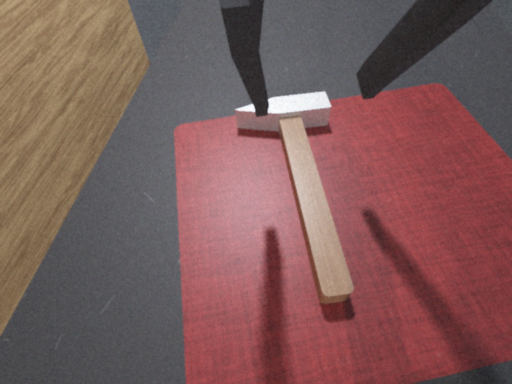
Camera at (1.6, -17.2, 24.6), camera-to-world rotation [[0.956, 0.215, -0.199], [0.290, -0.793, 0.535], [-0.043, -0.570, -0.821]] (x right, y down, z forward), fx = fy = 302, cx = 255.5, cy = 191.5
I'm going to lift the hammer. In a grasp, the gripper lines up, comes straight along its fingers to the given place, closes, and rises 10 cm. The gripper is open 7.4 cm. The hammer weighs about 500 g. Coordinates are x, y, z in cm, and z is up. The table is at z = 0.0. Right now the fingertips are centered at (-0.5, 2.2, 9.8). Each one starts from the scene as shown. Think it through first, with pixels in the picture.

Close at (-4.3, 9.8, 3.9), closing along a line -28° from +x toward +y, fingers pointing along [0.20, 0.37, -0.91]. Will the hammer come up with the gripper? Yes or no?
Open fingertips: (260, 77) and (311, 106)
Their height above the table: 3.9 cm
Way in: clear.
Between the pads: nothing. They close 0.8 cm short of it.
Answer: No

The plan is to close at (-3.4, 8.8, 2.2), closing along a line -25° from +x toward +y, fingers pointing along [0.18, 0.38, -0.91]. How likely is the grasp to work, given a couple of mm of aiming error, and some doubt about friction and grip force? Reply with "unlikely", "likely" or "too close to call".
Open fingertips: (264, 97) and (317, 125)
Their height above the table: 2.2 cm
Way in: clear.
The fingers overlap it by 1.0 cm from their tips.
They meet a corner or a slope.
That's too steep for friction to hold.
Answer: unlikely

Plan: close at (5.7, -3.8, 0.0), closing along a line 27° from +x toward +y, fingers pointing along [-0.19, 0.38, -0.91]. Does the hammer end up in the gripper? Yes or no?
Open fingertips: (316, 248) and (397, 232)
Their height above the table: 0.0 cm
Way in: a finger hits the hammer at (326, 263).
Answer: No
